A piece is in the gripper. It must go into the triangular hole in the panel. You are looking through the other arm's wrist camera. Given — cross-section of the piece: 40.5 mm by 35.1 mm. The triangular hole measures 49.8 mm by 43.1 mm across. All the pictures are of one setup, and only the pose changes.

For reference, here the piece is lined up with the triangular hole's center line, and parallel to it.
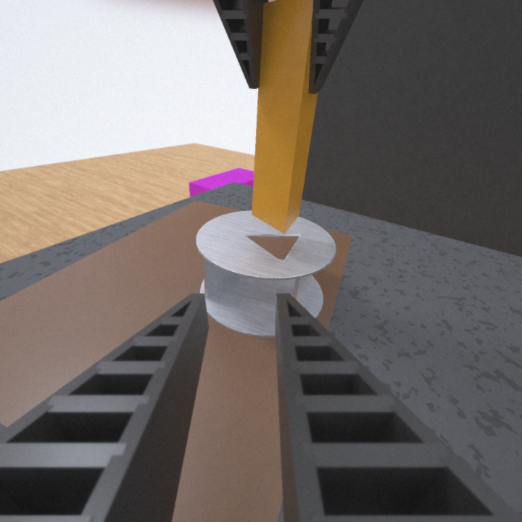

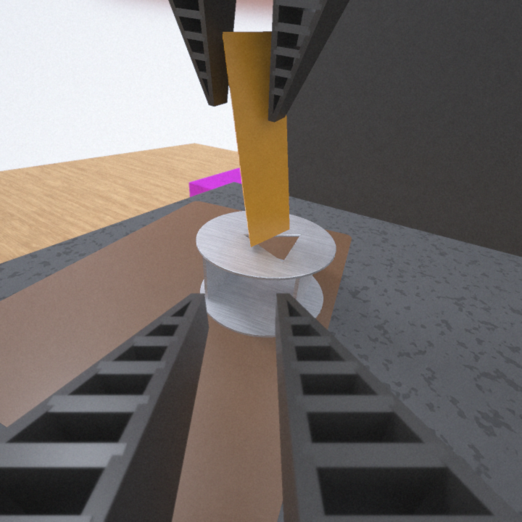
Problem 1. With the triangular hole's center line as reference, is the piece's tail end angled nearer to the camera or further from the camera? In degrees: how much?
3° nearer
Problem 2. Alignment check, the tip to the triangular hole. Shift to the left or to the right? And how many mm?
12.1 mm right
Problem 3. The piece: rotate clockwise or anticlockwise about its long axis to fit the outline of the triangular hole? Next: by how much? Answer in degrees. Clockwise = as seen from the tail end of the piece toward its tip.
31° anticlockwise
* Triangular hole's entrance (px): (276, 242)
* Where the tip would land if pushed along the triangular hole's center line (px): (262, 239)

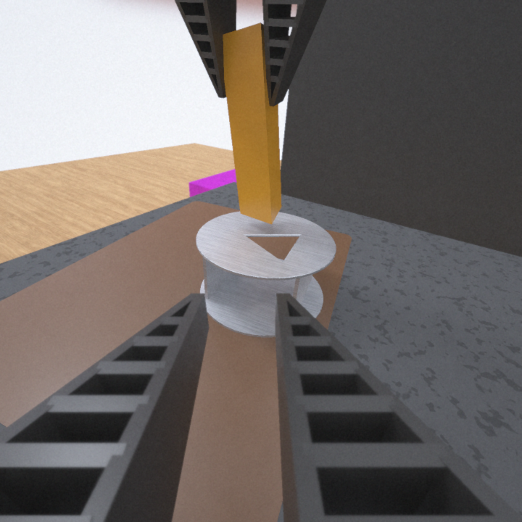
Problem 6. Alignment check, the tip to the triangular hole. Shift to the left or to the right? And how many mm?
12.3 mm right
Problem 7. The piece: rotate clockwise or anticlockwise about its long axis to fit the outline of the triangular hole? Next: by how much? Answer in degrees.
7° clockwise
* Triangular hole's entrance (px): (276, 242)
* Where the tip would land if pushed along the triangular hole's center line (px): (263, 226)

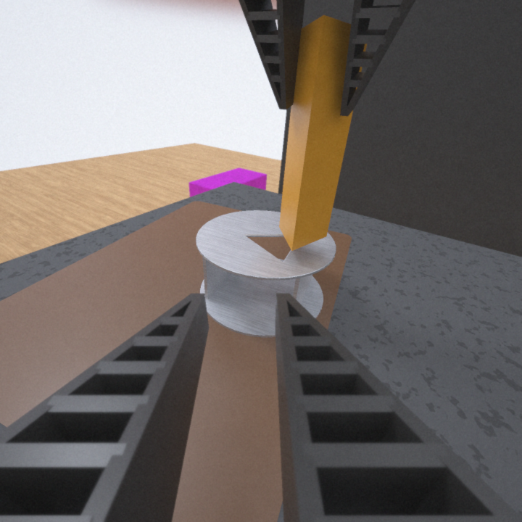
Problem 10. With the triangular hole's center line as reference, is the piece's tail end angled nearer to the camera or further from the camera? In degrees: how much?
0°
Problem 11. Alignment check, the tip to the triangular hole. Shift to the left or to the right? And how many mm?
18.1 mm left
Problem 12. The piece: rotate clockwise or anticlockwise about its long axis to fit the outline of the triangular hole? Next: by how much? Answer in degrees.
28° anticlockwise
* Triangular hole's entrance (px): (276, 242)
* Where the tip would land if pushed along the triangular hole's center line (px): (297, 248)

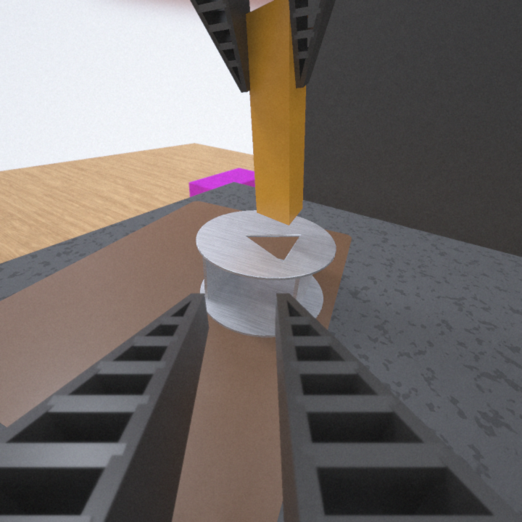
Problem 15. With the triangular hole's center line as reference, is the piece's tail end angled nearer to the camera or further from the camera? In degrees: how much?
2° further
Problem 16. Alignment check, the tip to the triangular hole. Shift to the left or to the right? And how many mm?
2.9 mm left
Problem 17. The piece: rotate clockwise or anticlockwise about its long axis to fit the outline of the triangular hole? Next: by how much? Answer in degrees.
0°
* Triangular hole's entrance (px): (276, 242)
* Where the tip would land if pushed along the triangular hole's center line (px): (280, 237)

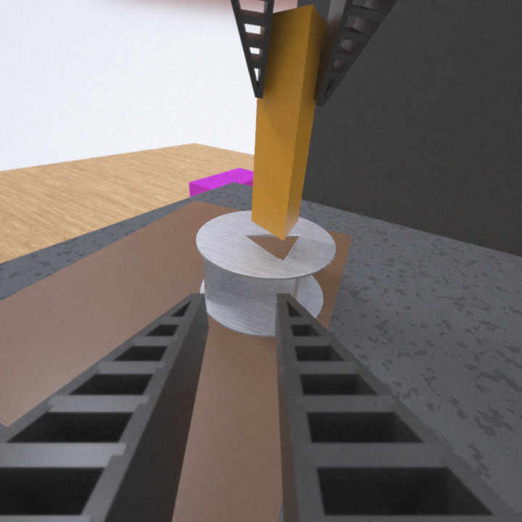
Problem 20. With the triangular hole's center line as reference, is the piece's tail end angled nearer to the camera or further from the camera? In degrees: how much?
0°
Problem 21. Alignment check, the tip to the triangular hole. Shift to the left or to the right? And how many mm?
0.2 mm right
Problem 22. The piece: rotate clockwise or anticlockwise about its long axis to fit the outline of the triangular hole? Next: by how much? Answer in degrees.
0°
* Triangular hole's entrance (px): (276, 242)
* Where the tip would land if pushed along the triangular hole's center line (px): (275, 242)

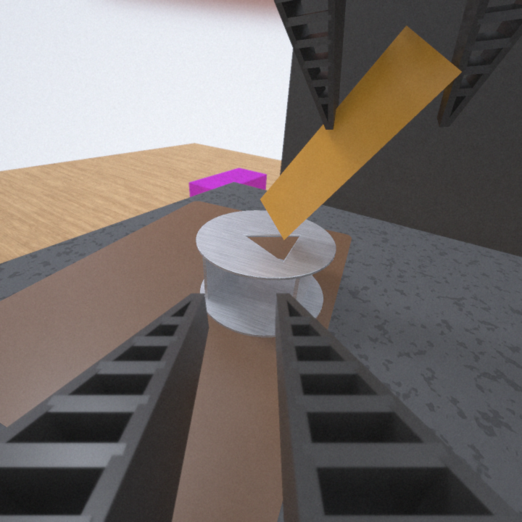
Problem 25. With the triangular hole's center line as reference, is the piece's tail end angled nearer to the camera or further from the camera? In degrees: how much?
10° nearer
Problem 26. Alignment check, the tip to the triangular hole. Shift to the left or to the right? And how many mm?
2.1 mm left
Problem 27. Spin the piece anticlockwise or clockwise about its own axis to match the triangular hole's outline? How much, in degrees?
0°
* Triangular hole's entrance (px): (276, 242)
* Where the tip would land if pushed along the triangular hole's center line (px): (278, 242)

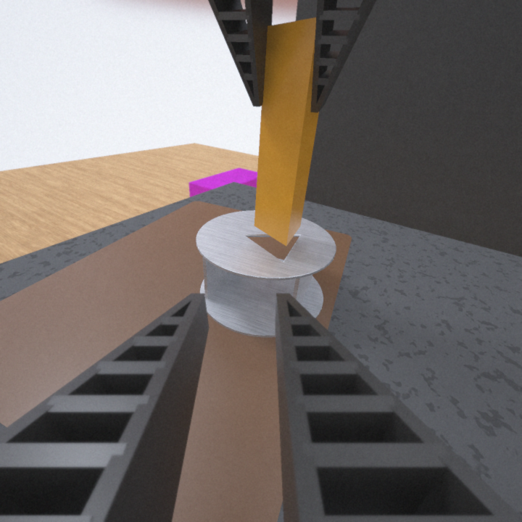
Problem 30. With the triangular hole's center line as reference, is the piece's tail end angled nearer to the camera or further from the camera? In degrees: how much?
0°
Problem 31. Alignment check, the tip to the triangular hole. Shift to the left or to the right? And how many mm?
2.5 mm left
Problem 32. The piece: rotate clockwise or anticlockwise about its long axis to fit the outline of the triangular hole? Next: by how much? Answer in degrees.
0°
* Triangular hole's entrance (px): (276, 242)
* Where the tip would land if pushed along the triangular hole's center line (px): (279, 243)
